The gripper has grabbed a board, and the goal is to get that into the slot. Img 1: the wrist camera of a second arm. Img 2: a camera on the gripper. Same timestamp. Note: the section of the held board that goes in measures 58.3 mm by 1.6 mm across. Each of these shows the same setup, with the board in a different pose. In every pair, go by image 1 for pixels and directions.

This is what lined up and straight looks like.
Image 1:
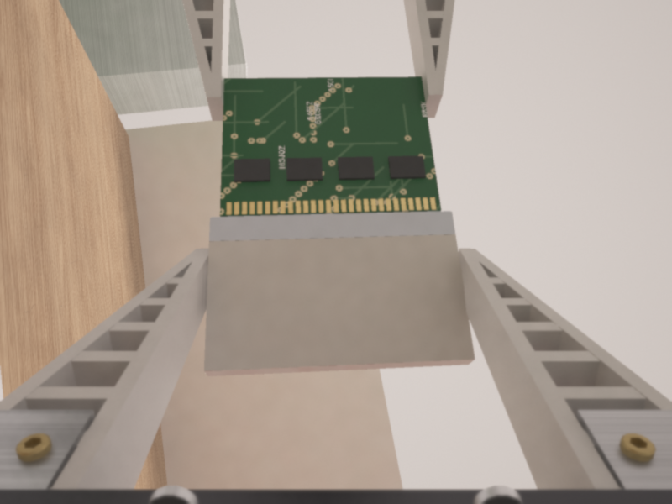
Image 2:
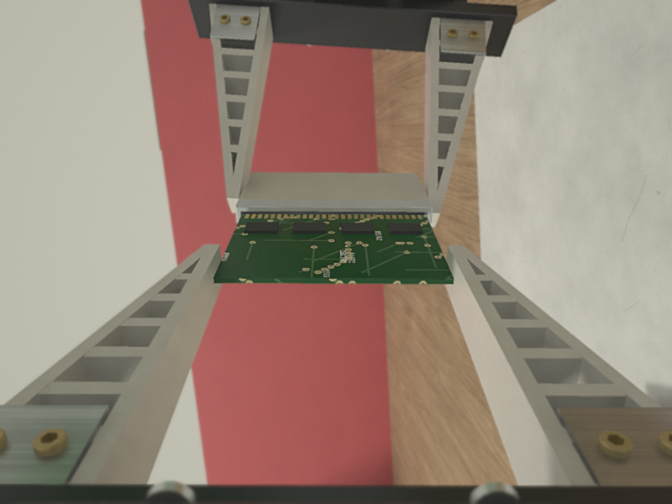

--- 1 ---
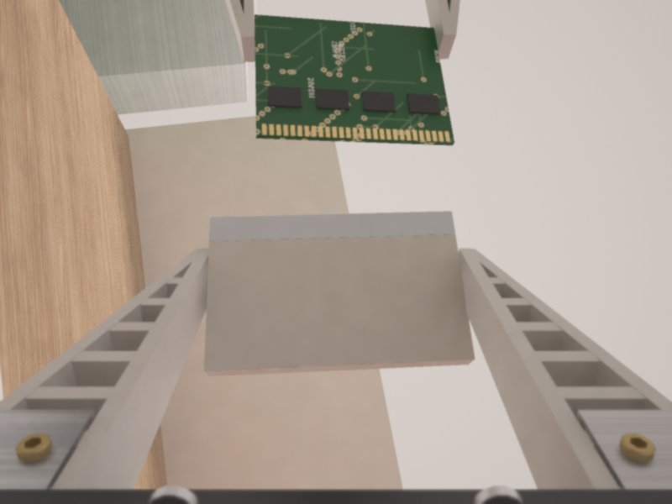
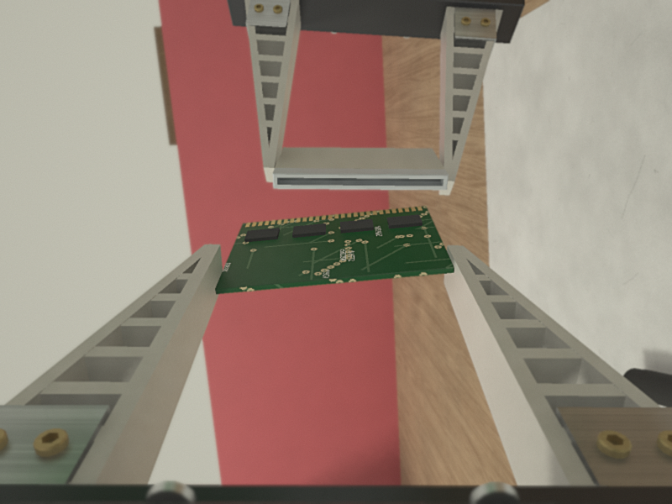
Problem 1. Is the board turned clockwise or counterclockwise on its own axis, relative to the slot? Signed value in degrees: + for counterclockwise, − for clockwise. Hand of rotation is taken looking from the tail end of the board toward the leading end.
6
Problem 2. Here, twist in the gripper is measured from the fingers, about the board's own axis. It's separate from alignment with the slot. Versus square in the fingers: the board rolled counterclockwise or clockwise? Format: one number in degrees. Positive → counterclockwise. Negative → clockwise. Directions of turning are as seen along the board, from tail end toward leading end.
6
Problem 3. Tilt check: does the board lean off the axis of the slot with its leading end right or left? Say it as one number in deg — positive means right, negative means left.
1
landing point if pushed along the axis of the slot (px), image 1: x=365, y=223
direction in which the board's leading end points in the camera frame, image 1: [0.07, 0.92, -0.40]

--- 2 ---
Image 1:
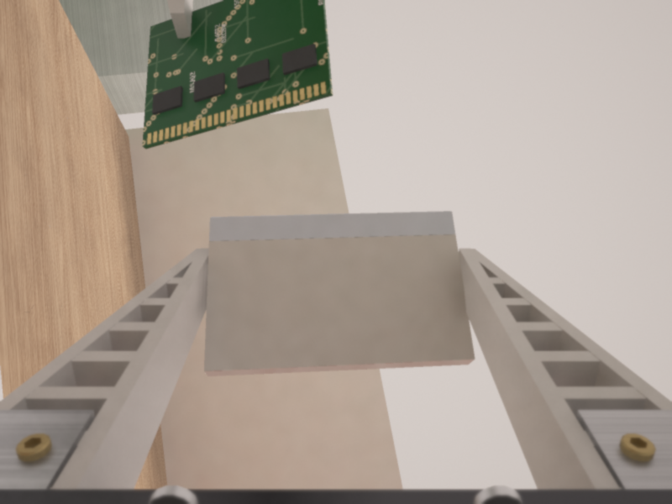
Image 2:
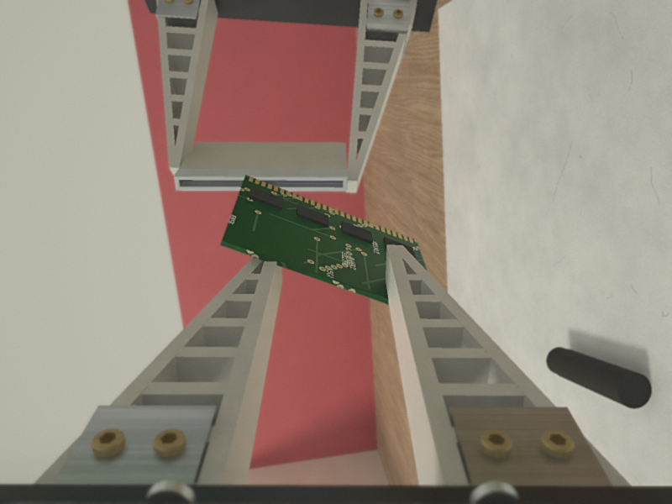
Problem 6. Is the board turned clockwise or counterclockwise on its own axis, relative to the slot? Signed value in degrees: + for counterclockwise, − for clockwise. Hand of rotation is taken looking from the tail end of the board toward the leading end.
-23
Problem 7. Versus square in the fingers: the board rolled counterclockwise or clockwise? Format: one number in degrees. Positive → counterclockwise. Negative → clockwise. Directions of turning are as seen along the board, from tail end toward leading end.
-23
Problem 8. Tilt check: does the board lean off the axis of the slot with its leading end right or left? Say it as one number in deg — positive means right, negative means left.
1
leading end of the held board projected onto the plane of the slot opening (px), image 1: x=230, y=216
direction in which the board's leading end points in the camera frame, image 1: [0.07, 0.92, -0.38]

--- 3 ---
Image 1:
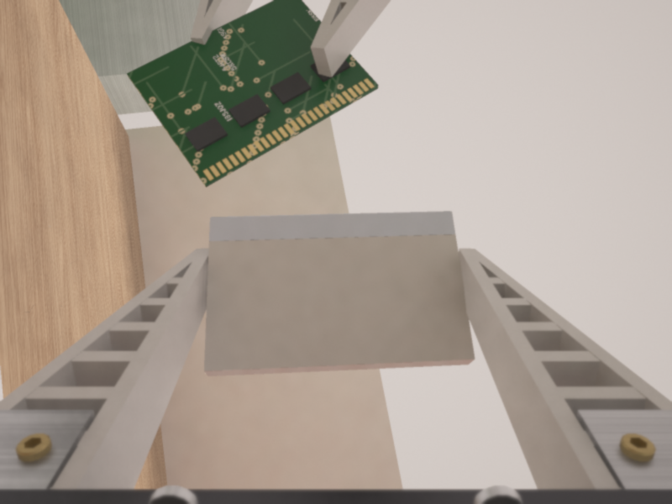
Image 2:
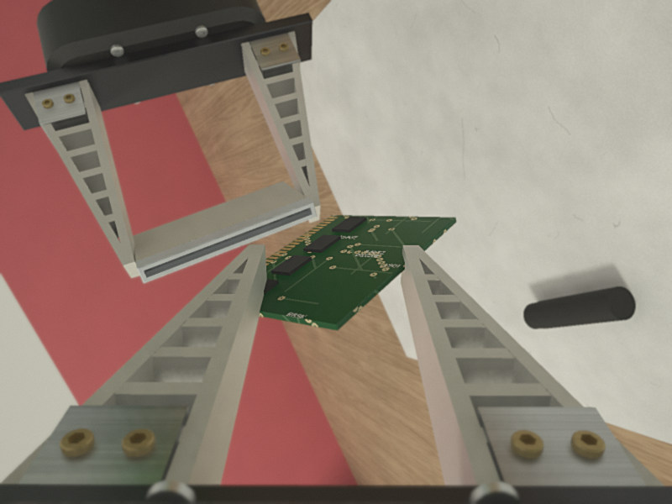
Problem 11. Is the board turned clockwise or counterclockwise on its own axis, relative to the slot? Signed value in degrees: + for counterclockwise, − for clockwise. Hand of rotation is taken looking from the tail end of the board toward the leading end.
-2
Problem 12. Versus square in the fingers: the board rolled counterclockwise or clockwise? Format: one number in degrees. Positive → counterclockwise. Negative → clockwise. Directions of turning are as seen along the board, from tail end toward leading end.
22
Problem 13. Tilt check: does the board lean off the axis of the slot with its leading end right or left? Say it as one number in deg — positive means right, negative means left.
32
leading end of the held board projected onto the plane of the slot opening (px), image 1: x=298, y=219
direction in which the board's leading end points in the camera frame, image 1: [0.58, 0.76, -0.31]
